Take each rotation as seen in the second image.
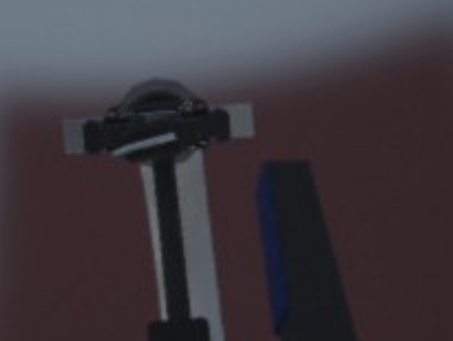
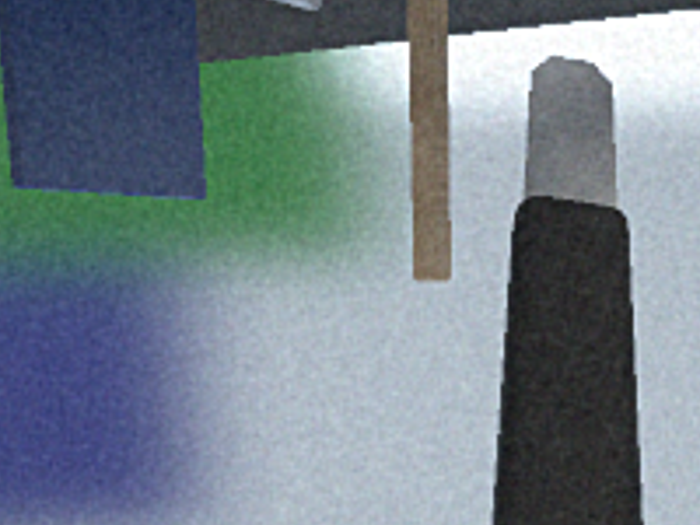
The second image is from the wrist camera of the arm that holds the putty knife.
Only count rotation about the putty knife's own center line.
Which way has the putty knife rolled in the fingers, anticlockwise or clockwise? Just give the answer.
clockwise
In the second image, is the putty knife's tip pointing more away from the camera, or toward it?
away
